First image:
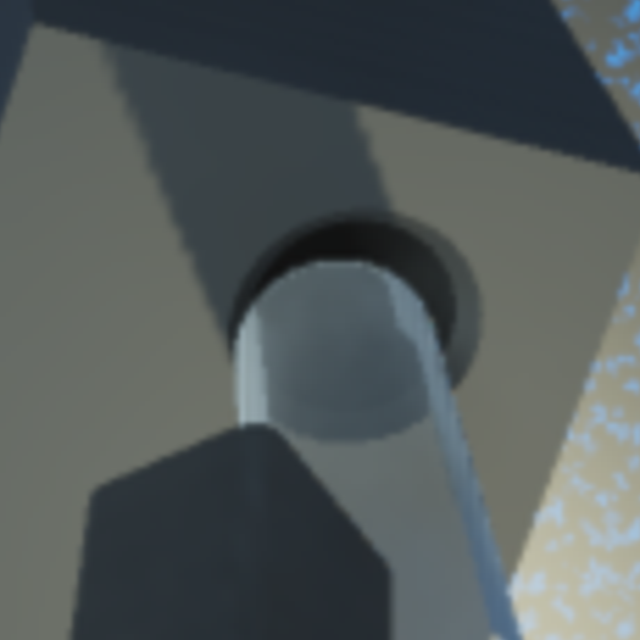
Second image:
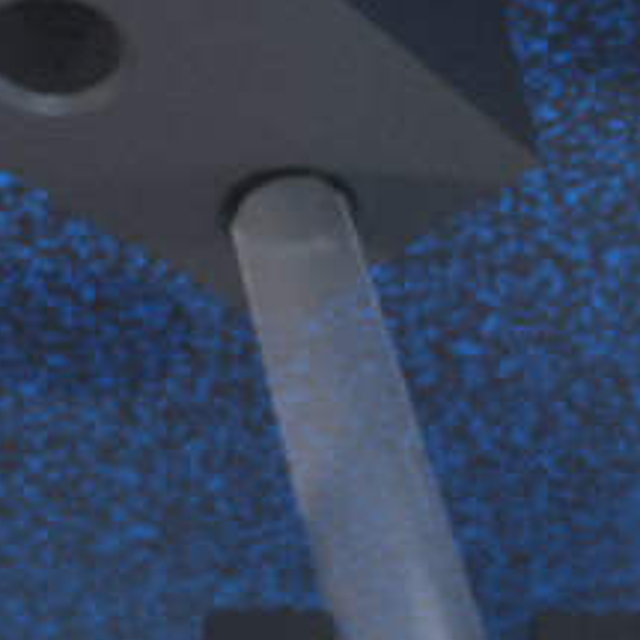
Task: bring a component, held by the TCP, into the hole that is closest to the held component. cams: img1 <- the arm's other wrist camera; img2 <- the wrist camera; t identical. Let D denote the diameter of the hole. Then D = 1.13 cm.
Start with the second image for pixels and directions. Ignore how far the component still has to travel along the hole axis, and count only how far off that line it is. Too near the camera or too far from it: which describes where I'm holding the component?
Too near the camera.
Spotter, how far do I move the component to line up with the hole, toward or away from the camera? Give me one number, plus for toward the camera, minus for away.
-1.5 mm
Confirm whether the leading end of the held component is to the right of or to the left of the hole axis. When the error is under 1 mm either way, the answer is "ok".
ok
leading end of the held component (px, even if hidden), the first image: (336, 352)
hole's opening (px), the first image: (356, 327)
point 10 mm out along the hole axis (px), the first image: (388, 425)
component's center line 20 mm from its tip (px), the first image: (365, 515)
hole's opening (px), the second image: (289, 215)
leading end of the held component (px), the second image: (288, 212)
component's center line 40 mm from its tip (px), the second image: (399, 609)
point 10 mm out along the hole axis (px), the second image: (294, 299)
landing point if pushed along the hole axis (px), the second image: (287, 204)
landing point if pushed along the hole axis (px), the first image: (333, 344)
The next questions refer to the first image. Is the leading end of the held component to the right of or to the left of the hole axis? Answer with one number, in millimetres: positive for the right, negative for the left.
-1.4
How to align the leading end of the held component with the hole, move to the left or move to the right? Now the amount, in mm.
right, 1.4 mm
